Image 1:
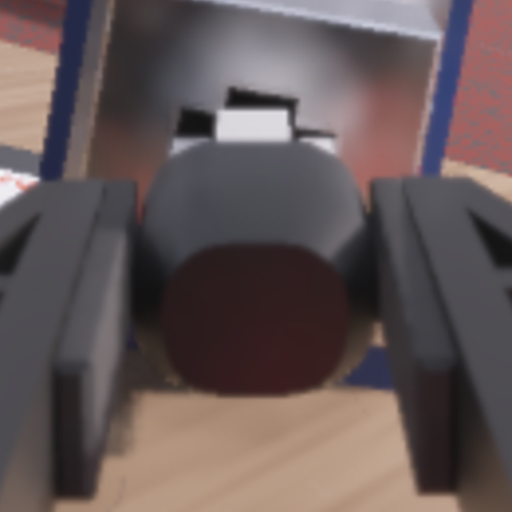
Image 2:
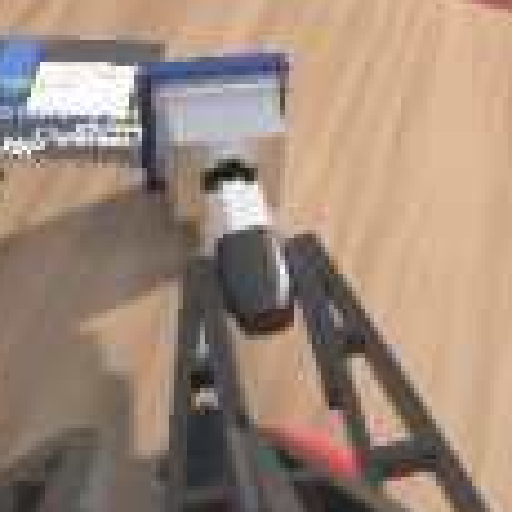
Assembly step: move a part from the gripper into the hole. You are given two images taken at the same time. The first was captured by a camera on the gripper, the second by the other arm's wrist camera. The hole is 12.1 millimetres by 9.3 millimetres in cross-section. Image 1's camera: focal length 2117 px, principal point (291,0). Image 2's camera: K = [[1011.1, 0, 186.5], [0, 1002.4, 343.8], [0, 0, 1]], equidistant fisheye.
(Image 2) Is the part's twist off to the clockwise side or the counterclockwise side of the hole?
counterclockwise
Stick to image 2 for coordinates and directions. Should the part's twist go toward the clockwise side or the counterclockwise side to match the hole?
clockwise
